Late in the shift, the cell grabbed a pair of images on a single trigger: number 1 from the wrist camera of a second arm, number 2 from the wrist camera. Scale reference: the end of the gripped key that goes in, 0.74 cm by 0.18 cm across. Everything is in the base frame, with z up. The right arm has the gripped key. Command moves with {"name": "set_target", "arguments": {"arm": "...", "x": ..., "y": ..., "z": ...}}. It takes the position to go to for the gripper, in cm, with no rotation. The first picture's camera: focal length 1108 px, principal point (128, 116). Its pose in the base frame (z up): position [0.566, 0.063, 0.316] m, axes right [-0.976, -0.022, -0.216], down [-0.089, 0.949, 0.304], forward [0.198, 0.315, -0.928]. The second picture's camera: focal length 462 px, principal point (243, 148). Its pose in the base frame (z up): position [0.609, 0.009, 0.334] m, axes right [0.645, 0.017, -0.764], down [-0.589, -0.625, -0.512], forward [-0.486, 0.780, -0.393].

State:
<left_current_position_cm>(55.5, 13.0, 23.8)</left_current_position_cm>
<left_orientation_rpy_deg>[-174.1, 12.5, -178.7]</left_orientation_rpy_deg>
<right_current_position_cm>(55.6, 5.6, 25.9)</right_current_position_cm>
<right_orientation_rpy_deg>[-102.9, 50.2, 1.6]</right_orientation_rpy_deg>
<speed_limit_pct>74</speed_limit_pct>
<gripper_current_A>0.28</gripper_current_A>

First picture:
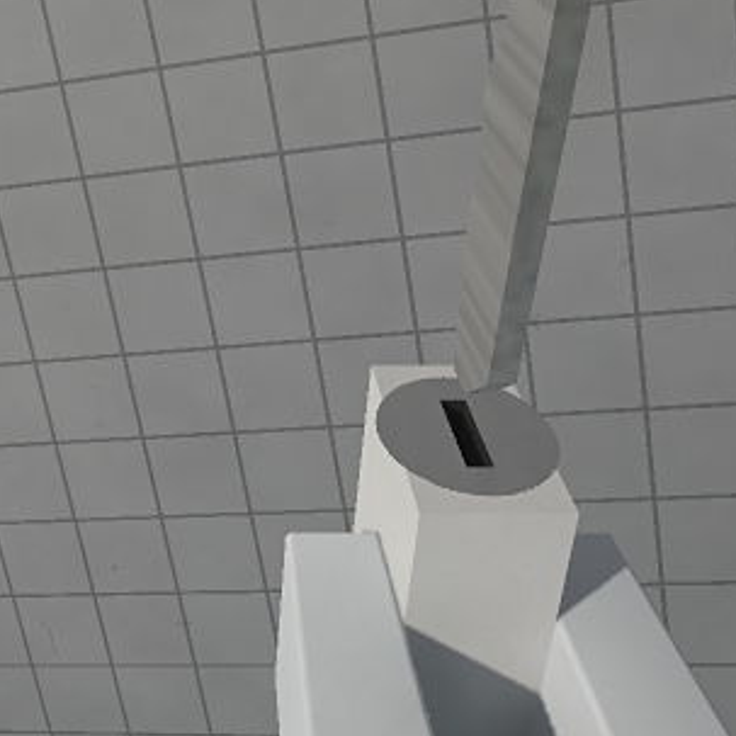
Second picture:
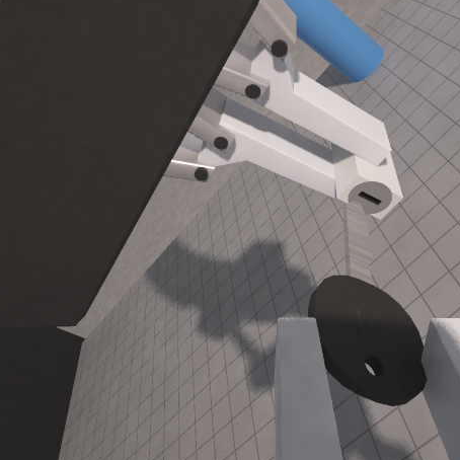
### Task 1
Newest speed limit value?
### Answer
74%
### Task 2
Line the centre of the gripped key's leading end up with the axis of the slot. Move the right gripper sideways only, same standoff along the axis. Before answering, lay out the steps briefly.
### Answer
Now at (55.6, 5.6, 25.9)
Move by (-0.1, -0.1, -1.0)
x: 55.6 - 0.1 = 55.5
y: 5.6 - 0.1 = 5.5
z: 25.9 - 1.0 = 24.9
=> {"name": "set_target", "arguments": {"arm": "right", "x": 55.5, "y": 5.5, "z": 24.9}}
